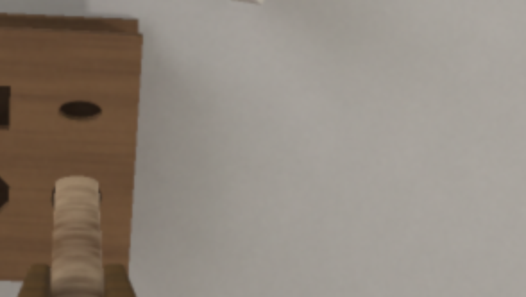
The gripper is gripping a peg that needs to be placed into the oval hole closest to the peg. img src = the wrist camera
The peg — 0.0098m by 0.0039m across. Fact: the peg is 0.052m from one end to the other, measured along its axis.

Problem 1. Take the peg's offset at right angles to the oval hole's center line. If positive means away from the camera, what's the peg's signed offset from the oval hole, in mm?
+8.0 mm

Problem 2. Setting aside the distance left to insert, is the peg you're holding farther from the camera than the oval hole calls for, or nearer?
Farther

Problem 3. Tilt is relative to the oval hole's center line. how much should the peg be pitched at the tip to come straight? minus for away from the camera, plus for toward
-8°
